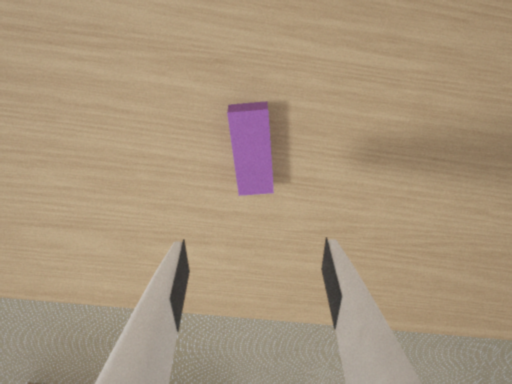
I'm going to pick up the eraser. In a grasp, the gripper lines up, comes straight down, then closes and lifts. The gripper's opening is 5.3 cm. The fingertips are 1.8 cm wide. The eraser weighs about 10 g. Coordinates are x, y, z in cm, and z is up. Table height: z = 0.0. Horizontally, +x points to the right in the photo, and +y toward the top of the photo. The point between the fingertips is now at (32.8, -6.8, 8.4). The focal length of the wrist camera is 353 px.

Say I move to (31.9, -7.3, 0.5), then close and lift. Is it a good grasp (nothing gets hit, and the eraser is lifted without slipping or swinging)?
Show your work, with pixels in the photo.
Open fingertips: (194, 162) and (285, 161)
Their height above the table: 0.5 cm
Way in: clear.
The fingers overlap it by 0.7 cm from their tips.
Width at the pads: 2.1 cm
Once gripped, the pads press on it head-on.
Weight: about 10 g
Center of mass: (252, 151), 0.7 cm horizontally from the middle of where it's gripped
The pads can hold that.
Answer: Yes

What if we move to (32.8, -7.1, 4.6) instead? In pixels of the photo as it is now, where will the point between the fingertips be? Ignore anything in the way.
(254, 202)

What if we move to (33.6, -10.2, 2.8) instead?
(269, 226)
